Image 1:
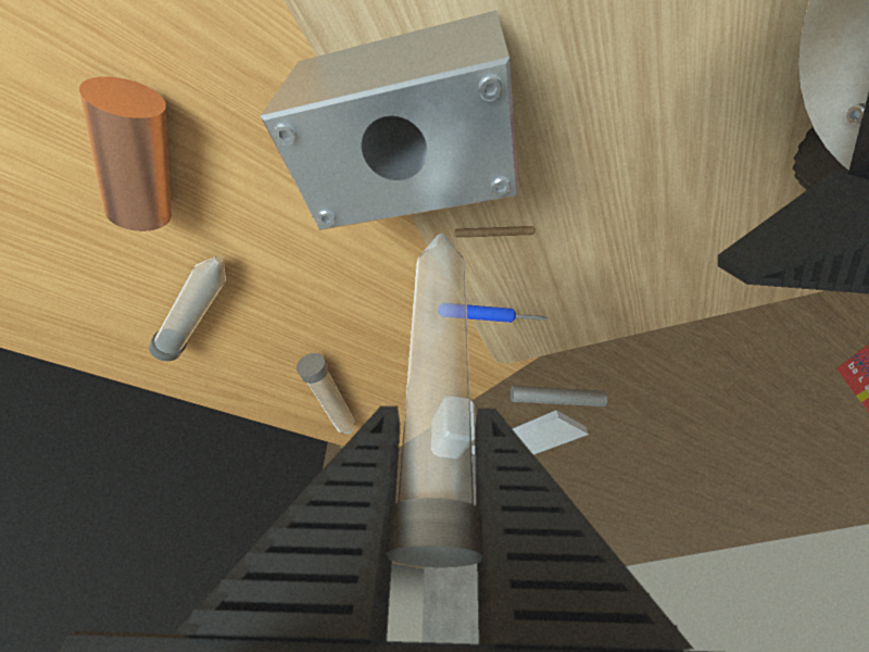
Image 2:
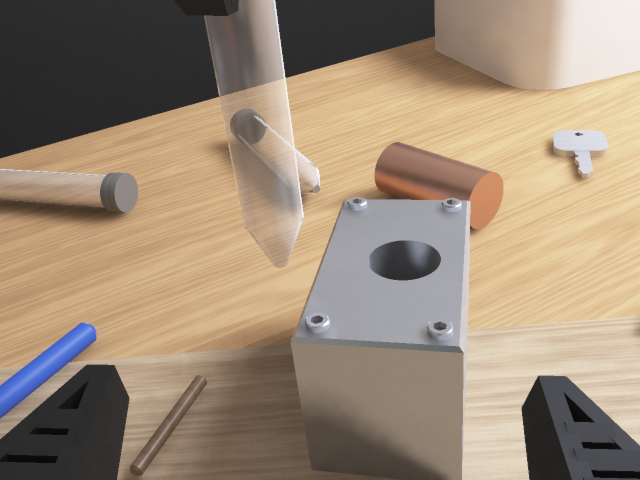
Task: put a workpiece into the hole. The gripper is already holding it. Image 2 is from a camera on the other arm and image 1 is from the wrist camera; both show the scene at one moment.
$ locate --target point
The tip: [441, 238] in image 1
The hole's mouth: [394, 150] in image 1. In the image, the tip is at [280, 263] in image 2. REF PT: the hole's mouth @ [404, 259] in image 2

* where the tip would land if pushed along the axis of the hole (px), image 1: [441, 234]
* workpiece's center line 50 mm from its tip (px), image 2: [251, 84]
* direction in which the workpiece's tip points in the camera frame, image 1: [0.03, -0.76, 0.65]
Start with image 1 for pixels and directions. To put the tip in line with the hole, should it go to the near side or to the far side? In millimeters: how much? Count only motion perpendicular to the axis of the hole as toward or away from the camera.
near side, 28 mm
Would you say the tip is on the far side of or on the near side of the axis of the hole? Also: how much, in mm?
far side, 28 mm
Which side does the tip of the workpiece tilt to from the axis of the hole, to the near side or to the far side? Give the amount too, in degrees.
0.0°
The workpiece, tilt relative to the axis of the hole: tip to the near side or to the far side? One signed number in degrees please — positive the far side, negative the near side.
0.0
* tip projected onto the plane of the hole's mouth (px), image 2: [281, 271]
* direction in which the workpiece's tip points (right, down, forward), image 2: [0.10, 0.85, 0.52]
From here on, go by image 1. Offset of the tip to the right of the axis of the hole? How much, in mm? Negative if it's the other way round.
17
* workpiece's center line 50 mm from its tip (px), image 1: [439, 354]
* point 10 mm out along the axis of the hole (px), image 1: [391, 167]
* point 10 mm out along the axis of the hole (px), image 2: [402, 227]
